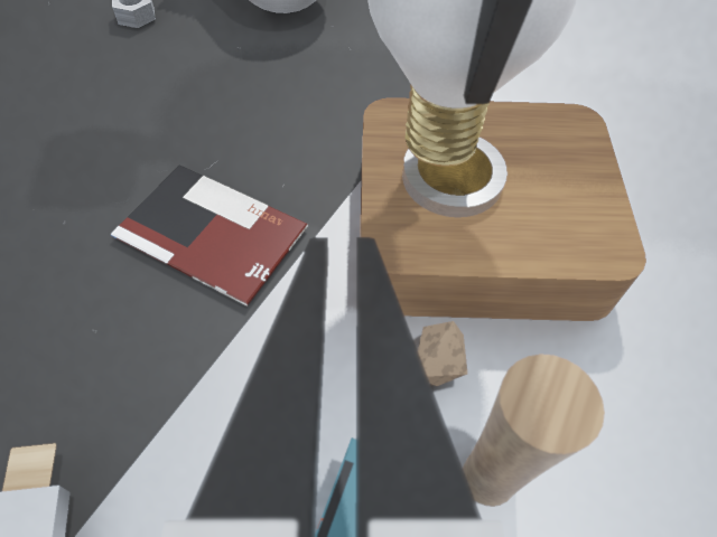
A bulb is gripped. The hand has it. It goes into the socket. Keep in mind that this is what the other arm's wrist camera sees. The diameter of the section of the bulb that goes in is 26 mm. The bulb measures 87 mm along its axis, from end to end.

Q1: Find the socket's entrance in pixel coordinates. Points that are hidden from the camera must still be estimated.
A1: [455, 166]
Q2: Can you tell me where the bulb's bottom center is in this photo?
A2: [440, 142]
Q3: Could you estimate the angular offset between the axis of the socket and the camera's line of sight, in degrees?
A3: 44 deg
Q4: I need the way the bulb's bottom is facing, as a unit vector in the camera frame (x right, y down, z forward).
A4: [-0.02, 0.57, 0.82]
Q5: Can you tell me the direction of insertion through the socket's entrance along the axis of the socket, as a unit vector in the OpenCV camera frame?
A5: [-0.02, 0.55, 0.83]
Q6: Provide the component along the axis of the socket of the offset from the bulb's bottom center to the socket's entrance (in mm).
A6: 10 mm
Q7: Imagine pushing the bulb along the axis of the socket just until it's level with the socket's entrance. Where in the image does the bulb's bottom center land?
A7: [436, 162]
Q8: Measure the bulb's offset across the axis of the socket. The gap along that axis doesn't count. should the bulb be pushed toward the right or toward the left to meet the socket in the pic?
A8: toward the right
